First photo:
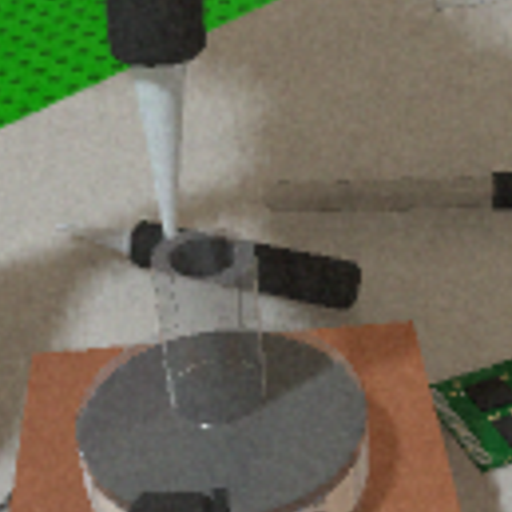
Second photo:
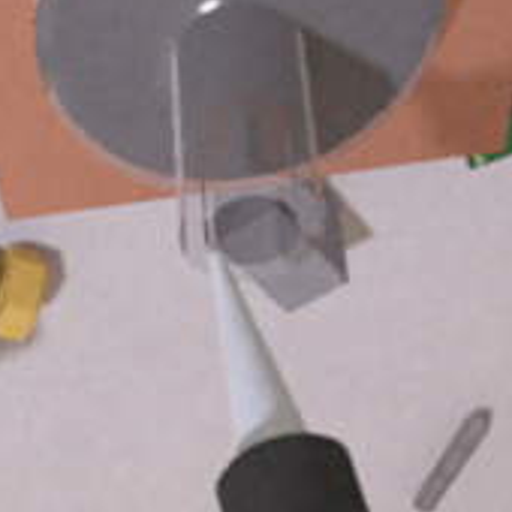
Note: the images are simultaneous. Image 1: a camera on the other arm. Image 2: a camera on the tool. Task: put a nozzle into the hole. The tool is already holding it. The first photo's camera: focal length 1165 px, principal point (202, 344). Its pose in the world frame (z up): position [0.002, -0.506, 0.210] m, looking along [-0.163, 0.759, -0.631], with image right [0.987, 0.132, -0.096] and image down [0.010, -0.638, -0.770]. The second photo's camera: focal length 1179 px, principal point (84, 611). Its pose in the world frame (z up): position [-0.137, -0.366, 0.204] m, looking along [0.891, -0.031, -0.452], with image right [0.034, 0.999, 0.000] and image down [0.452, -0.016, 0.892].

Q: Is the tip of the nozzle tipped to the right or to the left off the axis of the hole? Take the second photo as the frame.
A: left

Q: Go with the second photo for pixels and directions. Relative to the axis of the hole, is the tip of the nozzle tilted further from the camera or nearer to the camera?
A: nearer

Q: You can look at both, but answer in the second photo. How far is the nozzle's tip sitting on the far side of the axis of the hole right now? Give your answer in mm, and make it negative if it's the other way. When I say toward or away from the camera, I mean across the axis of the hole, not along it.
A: -4.4

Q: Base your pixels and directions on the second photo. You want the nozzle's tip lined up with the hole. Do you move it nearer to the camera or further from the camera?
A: further
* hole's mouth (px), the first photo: (202, 256)
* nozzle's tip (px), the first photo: (170, 236)
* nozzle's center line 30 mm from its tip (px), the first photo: (157, 49)
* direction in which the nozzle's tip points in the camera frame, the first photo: [0.05, 0.87, 0.49]
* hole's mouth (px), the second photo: (252, 231)
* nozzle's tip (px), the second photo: (216, 257)
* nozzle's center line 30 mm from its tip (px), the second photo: (282, 474)
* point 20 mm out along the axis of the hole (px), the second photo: (263, 363)
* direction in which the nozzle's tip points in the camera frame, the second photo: [-0.18, -0.88, 0.43]
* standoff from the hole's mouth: 7.5 mm
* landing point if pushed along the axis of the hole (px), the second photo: (213, 209)
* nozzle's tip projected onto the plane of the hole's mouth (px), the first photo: (175, 274)
